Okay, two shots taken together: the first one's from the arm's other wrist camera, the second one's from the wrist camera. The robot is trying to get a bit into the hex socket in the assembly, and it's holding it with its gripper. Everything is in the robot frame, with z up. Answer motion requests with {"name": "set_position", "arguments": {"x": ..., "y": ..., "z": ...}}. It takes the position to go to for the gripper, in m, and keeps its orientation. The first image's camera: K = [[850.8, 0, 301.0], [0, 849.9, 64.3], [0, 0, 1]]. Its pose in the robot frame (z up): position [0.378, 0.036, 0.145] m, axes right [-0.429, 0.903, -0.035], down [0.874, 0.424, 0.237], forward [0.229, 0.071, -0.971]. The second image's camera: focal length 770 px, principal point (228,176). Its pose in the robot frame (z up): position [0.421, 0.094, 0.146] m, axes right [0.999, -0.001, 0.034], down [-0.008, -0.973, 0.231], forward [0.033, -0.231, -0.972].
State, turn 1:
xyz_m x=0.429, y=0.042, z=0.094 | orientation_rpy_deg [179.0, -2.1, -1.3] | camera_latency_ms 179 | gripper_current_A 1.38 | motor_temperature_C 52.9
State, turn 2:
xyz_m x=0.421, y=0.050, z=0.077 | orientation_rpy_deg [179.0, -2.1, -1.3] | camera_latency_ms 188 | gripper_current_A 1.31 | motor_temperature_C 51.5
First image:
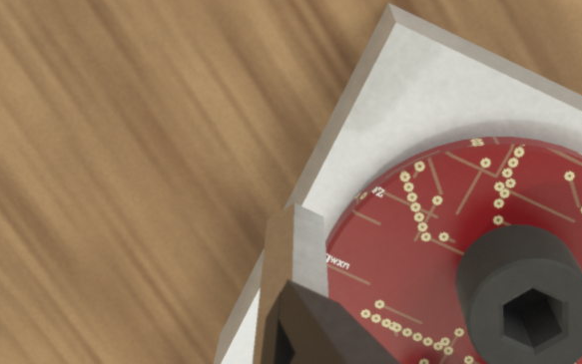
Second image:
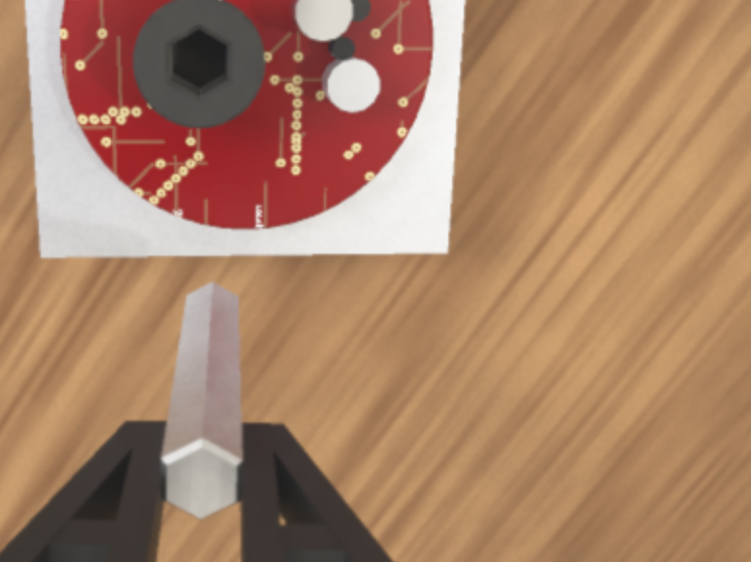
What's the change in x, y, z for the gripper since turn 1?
x=-0.008, y=0.008, z=-0.017
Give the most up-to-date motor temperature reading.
51.5 C
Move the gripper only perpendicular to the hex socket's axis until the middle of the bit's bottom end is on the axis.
{"name": "set_position", "arguments": {"x": 0.420, "y": 0.084, "z": 0.077}}
